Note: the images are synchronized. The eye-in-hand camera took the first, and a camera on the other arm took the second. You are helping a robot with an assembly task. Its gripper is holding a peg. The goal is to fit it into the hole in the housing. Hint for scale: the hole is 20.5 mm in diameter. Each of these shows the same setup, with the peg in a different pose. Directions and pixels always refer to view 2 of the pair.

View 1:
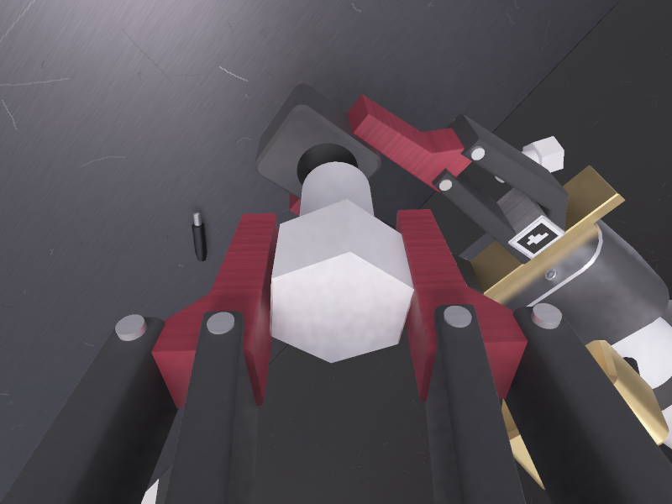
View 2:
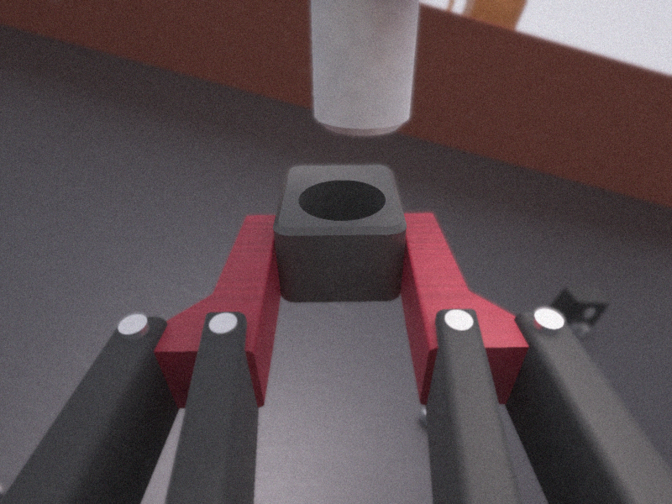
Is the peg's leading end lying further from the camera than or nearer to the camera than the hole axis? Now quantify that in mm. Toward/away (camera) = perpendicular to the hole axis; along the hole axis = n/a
further, 1 mm
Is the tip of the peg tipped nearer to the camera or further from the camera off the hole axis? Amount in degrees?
nearer, 2.3°
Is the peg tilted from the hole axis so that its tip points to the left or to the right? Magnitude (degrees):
left, 0.7°
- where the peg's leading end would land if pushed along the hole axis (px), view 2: (359,197)
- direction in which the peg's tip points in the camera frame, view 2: [0.00, 0.84, 0.54]

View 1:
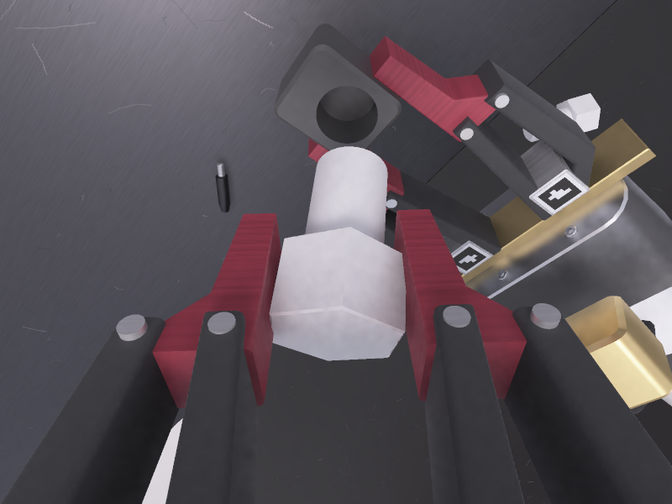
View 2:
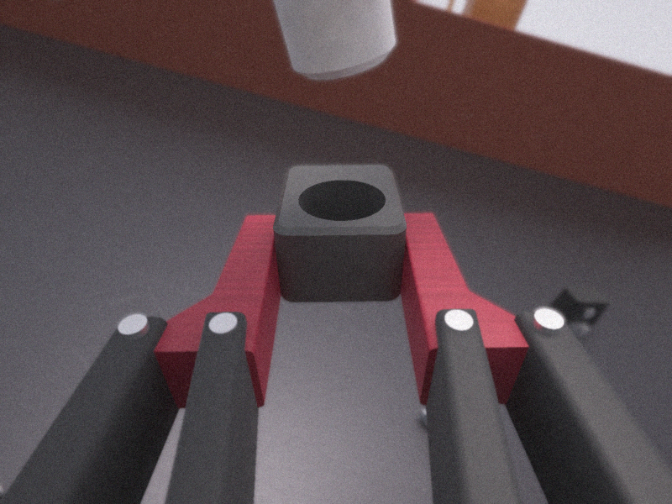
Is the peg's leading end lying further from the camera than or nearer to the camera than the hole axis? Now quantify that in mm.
nearer, 2 mm
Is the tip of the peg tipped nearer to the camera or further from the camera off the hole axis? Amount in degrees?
further, 4.3°
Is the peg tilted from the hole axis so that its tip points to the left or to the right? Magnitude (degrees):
right, 12.5°
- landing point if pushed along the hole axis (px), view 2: (346,201)
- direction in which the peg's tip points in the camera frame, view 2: [0.23, 0.76, 0.61]

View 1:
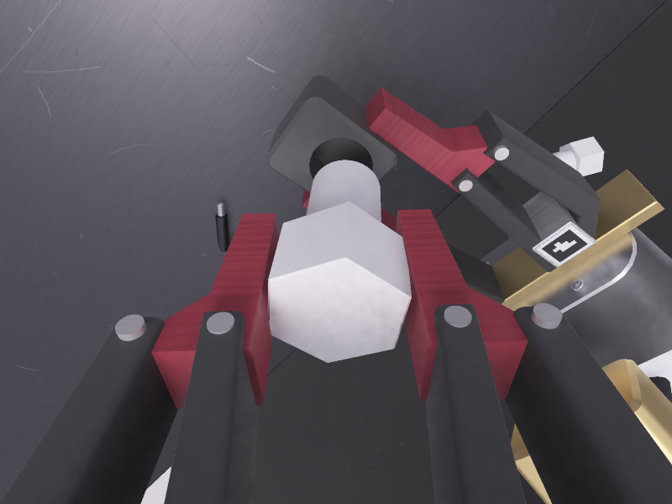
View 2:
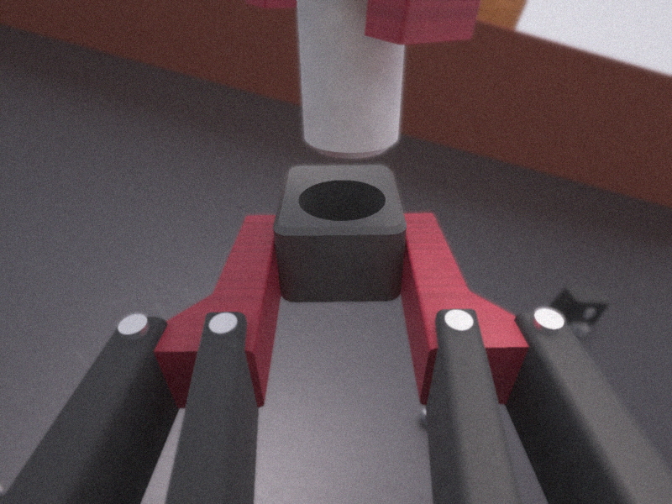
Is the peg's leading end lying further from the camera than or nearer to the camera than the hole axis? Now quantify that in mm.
nearer, 1 mm
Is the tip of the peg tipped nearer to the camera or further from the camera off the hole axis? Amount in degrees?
nearer, 1.3°
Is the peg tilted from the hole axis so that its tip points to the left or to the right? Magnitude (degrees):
left, 0.2°
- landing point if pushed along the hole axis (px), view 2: (350,200)
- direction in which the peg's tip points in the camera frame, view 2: [0.01, 0.84, 0.55]
